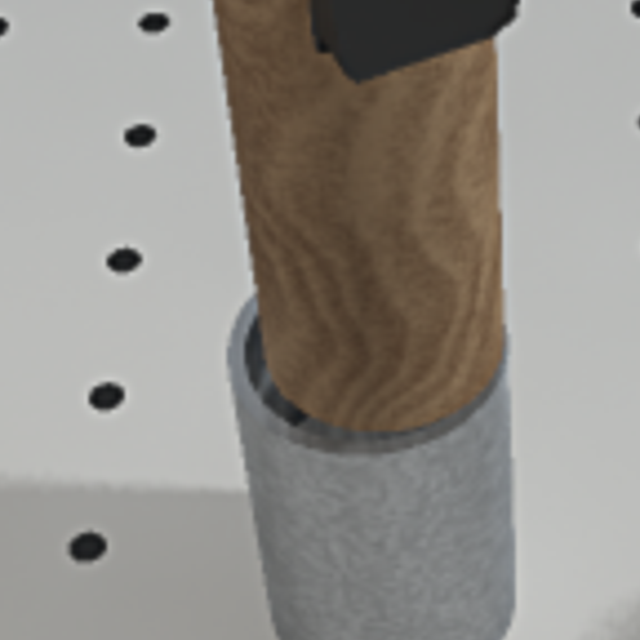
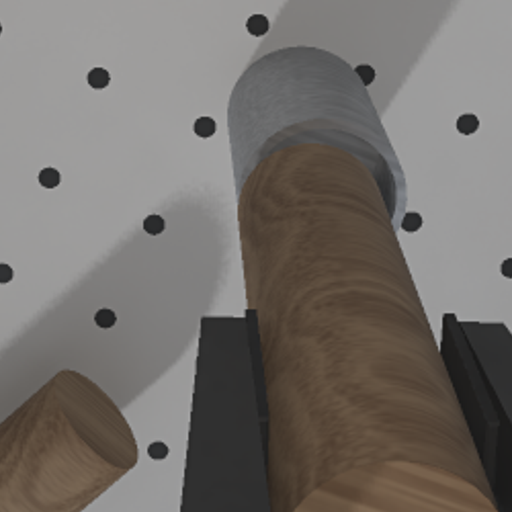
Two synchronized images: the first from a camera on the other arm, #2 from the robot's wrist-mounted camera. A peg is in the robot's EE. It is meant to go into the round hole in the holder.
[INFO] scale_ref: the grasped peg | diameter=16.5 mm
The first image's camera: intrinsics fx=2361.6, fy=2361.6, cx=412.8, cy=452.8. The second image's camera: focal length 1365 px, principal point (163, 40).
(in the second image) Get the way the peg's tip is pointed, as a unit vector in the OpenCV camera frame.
[0.01, -0.28, 0.96]
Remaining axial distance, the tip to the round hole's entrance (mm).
2.0 mm
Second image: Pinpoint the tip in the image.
(309, 211)
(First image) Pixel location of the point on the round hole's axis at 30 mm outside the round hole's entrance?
(333, 12)
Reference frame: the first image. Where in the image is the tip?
(384, 338)
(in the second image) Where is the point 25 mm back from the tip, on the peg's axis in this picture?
(333, 313)
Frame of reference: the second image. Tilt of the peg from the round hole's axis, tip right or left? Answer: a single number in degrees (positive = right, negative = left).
0
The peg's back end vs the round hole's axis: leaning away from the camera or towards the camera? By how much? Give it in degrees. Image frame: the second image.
0°
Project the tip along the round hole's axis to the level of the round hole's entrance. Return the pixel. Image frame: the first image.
(385, 358)
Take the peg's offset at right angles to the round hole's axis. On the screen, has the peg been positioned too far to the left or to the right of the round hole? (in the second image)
It has been positioned too far to the left.
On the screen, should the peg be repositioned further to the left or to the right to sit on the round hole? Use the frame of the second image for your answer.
It should be repositioned further to the right.
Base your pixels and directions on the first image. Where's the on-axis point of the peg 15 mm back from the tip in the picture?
(370, 182)
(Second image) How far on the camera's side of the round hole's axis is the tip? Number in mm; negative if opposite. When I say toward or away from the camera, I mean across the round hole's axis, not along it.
-0.2
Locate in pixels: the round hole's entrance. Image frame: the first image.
(367, 346)
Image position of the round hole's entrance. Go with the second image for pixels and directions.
(322, 198)
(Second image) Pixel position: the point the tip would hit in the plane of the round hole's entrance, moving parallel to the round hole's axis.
(308, 204)
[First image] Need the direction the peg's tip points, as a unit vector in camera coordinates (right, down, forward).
[0.05, 0.63, 0.78]
